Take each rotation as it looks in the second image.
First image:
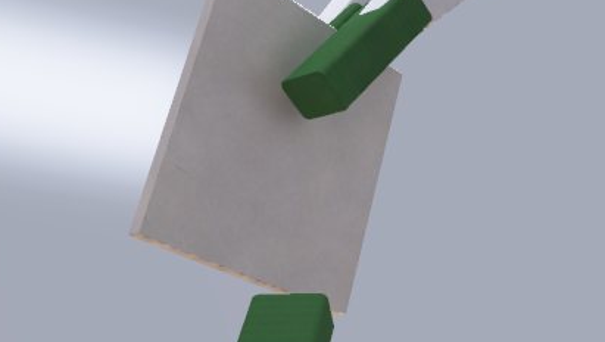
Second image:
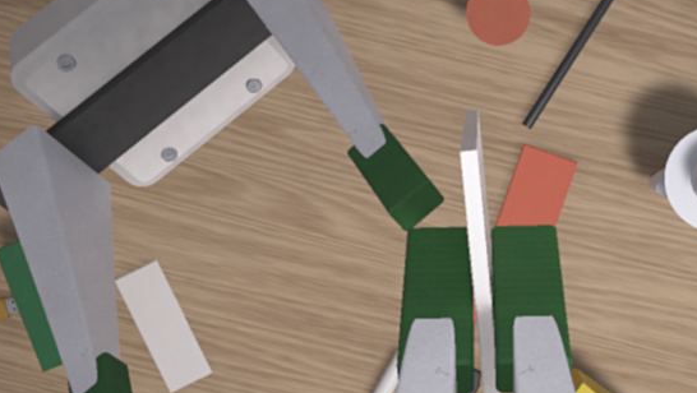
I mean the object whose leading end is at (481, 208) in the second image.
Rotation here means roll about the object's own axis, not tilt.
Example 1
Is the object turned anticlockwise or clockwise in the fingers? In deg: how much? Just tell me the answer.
anticlockwise, 4°

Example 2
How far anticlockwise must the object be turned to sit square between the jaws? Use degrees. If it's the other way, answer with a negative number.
-4
